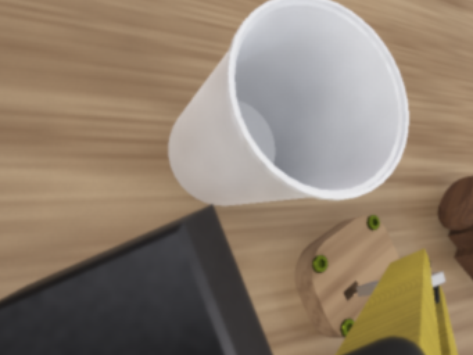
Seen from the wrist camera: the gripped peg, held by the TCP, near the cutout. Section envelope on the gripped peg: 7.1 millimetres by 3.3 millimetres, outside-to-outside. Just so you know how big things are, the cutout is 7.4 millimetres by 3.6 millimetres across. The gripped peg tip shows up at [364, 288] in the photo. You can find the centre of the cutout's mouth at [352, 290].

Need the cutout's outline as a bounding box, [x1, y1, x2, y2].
[343, 280, 360, 301]
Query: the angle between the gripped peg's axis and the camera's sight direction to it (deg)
31
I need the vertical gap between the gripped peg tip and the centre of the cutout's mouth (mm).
8
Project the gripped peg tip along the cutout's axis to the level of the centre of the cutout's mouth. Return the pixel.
[352, 290]
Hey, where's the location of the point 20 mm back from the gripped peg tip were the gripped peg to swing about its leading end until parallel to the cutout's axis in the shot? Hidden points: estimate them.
[401, 284]
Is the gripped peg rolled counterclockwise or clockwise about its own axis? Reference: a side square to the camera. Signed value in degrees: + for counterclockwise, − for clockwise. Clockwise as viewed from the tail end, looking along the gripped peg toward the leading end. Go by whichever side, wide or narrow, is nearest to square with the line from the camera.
10
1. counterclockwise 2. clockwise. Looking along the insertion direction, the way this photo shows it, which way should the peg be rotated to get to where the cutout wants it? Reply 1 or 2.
1
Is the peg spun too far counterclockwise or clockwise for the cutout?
Clockwise
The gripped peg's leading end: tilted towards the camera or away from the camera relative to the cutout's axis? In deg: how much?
8 deg away
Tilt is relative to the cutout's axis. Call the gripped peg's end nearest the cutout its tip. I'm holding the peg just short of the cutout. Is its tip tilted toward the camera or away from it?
Away from the camera.
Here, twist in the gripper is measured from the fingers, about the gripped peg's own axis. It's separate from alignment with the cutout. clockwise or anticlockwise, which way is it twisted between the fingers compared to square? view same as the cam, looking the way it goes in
clockwise
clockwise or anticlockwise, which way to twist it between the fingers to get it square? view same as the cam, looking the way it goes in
anticlockwise
